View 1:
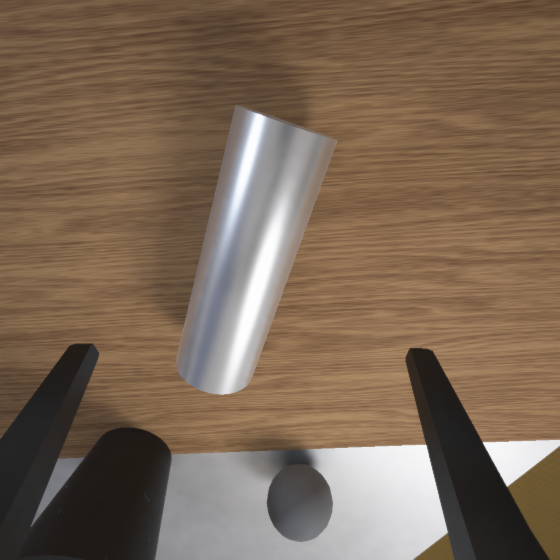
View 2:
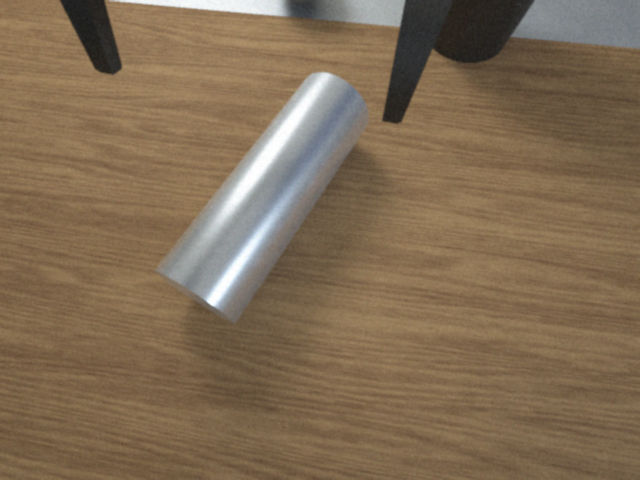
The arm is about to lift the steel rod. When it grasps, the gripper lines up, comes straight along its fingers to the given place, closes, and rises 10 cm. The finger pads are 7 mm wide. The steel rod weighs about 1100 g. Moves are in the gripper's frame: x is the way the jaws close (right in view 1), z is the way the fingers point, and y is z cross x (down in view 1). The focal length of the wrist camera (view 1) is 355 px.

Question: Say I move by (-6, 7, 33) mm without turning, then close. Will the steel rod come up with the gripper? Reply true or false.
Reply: false

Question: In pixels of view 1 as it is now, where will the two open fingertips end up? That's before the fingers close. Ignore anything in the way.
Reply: (117, 289) and (367, 292)
